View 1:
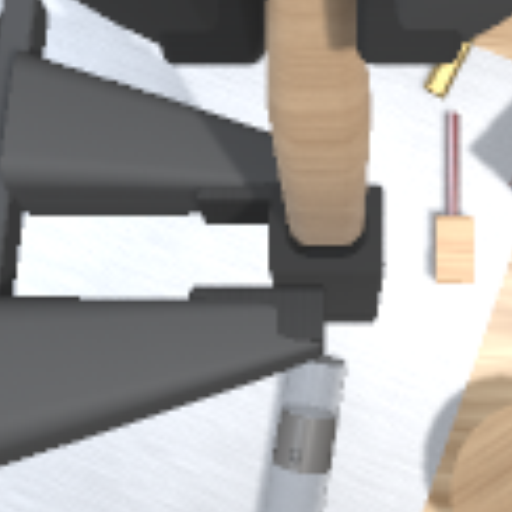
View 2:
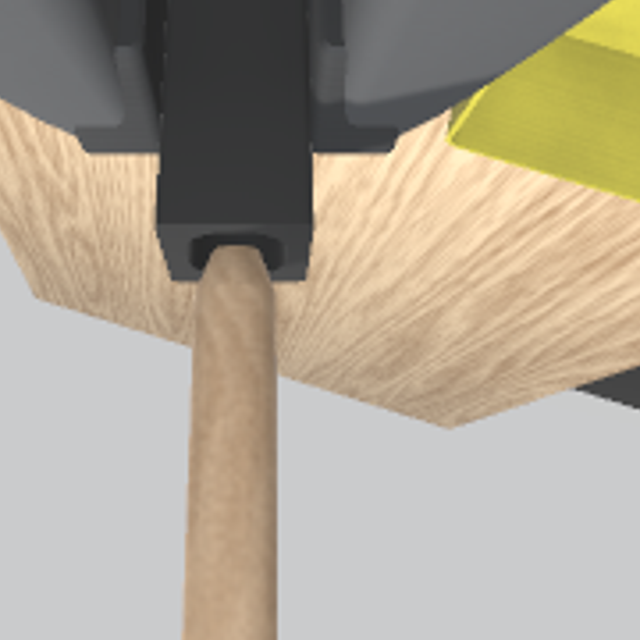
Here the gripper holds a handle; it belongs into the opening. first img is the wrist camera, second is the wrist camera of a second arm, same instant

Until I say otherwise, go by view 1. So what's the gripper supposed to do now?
It's lined up and straight, so push it straight in.
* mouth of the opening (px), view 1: (326, 227)
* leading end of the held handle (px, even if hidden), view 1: (326, 227)
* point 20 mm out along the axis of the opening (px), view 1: (324, 193)
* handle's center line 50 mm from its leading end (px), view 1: (320, 121)
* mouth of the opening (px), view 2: (236, 255)
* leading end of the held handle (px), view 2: (236, 256)
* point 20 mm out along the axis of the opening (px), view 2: (232, 501)
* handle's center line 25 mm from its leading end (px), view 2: (231, 576)
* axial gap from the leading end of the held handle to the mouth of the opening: 0.1 mm
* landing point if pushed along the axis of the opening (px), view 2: (236, 255)
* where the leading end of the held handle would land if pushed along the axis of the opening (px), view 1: (326, 227)
